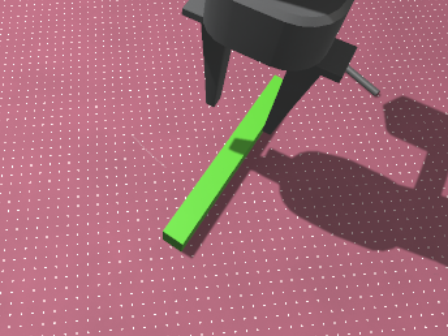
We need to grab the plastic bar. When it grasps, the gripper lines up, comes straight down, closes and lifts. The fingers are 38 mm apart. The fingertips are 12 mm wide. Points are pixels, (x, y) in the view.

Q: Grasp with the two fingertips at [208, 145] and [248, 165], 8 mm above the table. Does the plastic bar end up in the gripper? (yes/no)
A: yes
